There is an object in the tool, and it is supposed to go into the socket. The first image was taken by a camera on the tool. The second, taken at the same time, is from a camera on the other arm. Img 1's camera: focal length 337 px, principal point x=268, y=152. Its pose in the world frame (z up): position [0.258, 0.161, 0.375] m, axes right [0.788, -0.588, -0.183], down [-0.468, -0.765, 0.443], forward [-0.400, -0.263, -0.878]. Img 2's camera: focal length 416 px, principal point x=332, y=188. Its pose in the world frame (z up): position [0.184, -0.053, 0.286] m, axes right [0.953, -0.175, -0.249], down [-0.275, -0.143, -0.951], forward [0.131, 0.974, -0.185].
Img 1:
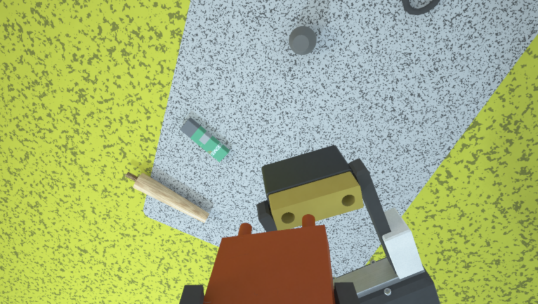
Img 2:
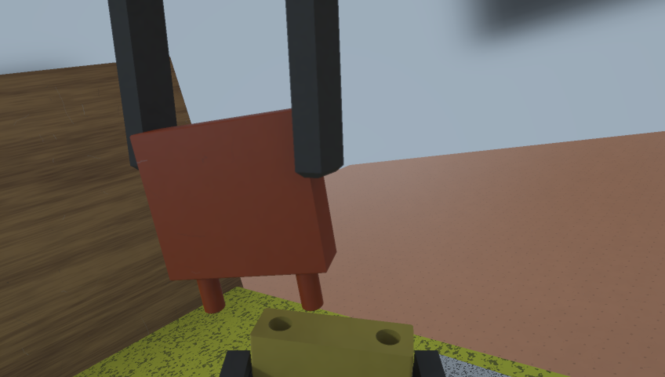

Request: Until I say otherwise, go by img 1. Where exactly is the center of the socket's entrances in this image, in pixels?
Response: x=318, y=209
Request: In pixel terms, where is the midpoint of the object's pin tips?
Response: x=276, y=222
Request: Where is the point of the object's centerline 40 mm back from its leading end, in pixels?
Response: x=271, y=280
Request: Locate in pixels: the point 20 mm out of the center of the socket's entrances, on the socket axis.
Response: x=327, y=232
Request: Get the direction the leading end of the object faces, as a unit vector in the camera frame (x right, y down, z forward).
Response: [0.08, -0.46, 0.89]
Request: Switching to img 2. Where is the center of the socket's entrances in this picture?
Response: x=333, y=330
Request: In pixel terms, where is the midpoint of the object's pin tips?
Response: x=262, y=307
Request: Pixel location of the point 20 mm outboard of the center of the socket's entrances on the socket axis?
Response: x=334, y=274
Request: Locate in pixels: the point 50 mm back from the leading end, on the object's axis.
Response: x=229, y=161
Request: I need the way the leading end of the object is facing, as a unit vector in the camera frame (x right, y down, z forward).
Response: [0.16, 0.96, 0.24]
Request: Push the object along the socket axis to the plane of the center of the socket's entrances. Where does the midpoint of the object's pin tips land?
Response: x=263, y=317
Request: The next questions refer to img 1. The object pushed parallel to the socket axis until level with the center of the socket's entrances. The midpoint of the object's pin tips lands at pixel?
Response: x=275, y=218
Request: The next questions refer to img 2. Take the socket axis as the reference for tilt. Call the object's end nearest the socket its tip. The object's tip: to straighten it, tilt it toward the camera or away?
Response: Away, by 4°.
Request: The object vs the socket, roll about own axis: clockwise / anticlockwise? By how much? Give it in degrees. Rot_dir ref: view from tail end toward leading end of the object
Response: clockwise, 2°
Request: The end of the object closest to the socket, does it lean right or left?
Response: It leans right.
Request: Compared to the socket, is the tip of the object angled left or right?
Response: Right.
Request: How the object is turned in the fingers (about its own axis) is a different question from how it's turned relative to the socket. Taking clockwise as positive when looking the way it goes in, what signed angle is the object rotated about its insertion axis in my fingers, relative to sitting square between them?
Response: -13°
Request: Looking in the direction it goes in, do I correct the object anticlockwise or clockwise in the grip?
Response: clockwise
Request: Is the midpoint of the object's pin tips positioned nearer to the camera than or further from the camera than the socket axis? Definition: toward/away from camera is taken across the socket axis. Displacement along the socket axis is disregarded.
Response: further
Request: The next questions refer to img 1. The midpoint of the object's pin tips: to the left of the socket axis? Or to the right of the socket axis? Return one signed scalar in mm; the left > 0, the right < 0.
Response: 24.1
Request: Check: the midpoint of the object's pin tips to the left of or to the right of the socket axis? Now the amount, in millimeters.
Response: left, 24.1 mm
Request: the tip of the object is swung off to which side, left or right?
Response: right
